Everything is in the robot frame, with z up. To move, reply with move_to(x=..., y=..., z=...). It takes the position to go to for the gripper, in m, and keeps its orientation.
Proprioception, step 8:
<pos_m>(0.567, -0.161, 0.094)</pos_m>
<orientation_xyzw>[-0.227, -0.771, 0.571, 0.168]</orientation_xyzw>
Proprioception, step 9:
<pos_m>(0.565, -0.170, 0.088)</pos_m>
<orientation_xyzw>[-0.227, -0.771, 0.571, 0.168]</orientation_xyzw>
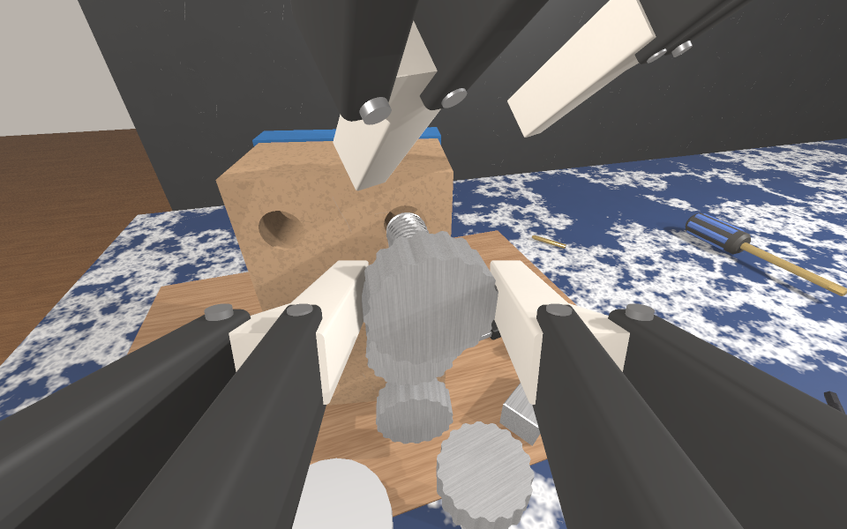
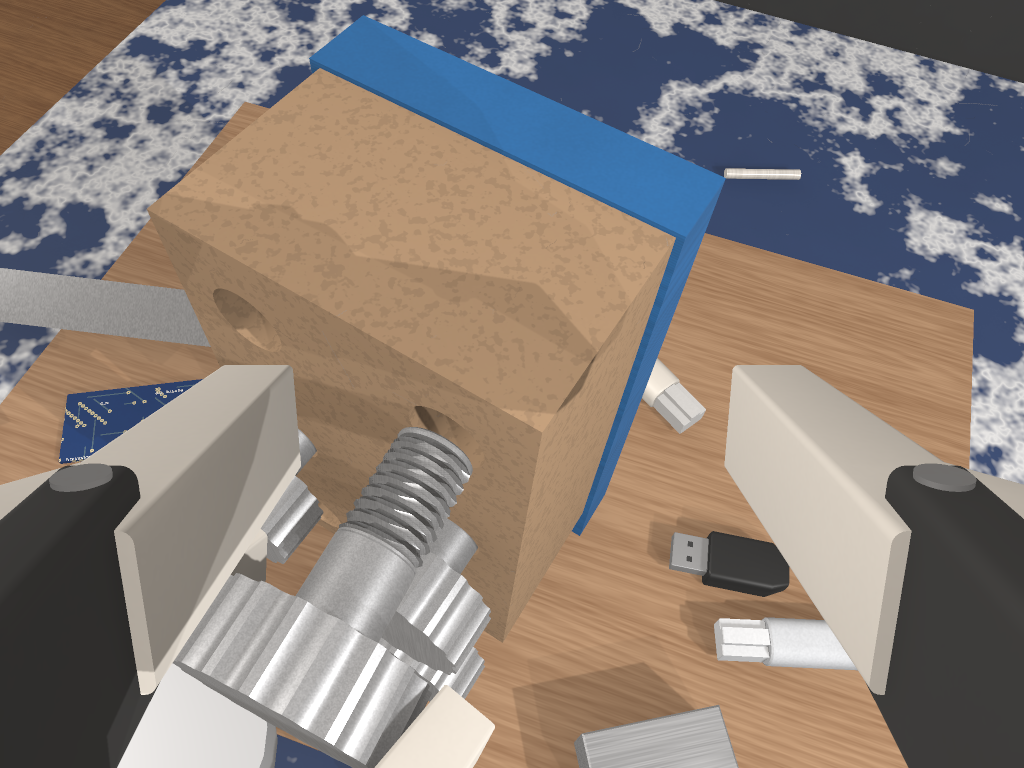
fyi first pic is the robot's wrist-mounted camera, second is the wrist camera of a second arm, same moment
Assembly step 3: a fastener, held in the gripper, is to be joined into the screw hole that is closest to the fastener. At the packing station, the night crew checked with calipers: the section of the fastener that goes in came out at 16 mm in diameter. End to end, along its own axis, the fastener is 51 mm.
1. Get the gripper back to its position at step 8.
move_to(x=0.567, y=-0.161, z=0.094)
